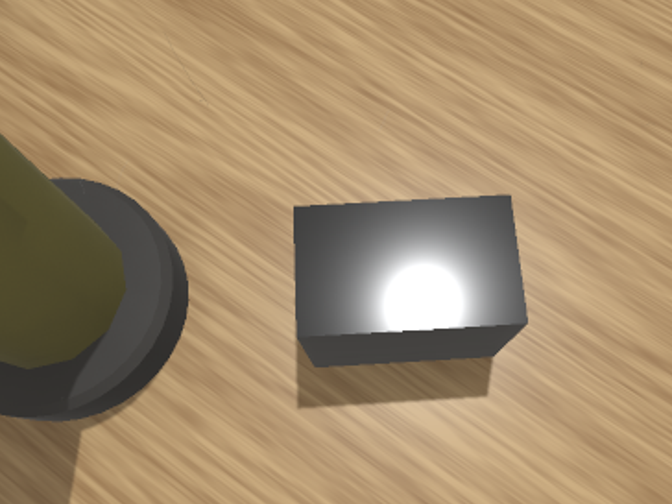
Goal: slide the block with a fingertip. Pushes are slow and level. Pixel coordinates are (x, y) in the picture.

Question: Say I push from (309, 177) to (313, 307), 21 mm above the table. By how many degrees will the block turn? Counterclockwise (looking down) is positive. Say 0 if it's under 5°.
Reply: 38
